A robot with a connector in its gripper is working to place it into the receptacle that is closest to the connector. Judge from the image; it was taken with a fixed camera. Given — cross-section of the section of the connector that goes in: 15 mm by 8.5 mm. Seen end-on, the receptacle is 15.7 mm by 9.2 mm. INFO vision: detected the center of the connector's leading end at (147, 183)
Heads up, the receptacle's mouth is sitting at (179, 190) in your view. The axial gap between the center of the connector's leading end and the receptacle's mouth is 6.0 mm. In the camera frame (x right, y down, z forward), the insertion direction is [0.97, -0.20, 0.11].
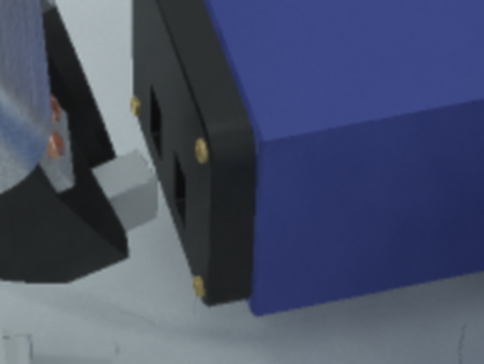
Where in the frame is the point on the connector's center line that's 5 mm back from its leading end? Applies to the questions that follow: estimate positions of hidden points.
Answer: (126, 193)

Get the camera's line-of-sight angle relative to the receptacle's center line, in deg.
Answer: 80°

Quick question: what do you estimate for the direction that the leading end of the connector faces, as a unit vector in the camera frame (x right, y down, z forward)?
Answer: [0.88, -0.42, 0.21]

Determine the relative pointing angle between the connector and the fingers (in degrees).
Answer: 64°

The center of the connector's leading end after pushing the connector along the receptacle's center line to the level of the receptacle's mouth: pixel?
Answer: (175, 178)

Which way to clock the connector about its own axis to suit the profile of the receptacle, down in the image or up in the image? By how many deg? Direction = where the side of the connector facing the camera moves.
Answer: up, 6°

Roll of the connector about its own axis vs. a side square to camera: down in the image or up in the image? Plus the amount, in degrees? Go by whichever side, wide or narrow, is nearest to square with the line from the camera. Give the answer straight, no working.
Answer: up, 33°

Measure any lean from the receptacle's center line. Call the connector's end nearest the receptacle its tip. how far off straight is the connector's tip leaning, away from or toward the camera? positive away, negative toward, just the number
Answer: +7°

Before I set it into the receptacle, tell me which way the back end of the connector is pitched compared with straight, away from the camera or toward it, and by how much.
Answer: Toward the camera by 7°

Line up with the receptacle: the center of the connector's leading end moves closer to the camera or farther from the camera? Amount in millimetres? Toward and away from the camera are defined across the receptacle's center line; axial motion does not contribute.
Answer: Can't tell exactly from this view: somewhere between 8.0 mm closer and 5.0 mm farther. A closer look or another angle would help.

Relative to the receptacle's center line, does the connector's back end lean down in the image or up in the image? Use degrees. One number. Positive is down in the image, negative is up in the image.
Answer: +13

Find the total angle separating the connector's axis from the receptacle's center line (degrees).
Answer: 15°
